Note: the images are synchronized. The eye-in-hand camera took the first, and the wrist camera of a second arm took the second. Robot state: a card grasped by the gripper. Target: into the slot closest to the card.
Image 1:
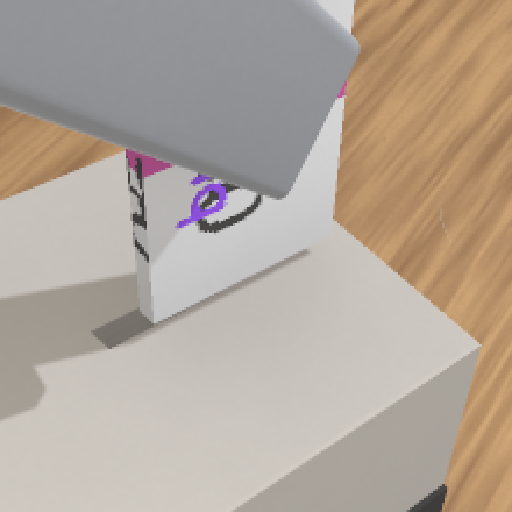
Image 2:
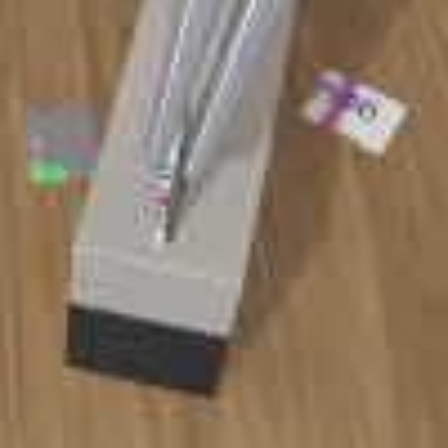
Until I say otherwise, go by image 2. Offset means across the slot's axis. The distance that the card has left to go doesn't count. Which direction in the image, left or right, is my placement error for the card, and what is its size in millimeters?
Left, 2.2 mm

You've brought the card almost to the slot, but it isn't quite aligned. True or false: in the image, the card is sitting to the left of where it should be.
True

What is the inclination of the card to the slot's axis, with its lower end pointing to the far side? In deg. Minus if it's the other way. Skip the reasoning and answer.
0

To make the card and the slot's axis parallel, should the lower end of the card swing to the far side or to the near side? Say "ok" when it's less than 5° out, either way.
ok

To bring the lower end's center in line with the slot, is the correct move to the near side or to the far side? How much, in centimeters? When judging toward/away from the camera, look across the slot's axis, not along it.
far side, 0.39 cm

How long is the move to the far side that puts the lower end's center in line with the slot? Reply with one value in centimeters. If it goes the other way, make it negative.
0.39
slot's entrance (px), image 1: [199, 290]
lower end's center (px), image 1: [241, 272]
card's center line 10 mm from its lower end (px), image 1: [242, 202]
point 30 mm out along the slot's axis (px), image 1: [191, 47]
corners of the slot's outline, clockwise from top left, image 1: [90, 332], [278, 237], [295, 252], [109, 349]
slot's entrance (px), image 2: [176, 204]
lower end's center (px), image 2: [167, 210]
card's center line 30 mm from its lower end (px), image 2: [177, 142]
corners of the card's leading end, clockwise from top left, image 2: [173, 174], [180, 175], [161, 248], [153, 246]
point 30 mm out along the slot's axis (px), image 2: [187, 135]
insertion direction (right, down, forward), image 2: [0.05, 0.61, 0.79]
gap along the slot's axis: 0.19 cm
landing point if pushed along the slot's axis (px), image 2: [166, 214]
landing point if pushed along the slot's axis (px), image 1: [241, 285]
